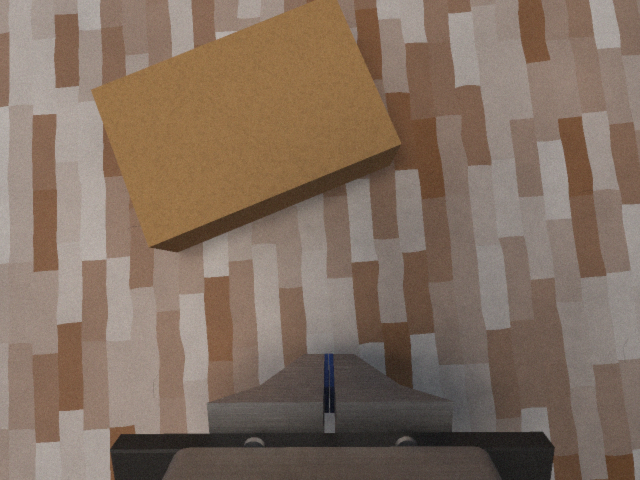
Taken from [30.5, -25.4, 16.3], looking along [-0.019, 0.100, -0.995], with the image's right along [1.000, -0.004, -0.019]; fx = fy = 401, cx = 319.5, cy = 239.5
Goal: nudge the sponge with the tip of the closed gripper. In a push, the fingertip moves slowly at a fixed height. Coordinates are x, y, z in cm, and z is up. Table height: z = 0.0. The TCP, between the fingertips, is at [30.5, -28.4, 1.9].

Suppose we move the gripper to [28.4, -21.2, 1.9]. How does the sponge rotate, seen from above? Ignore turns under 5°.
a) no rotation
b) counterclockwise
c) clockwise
a
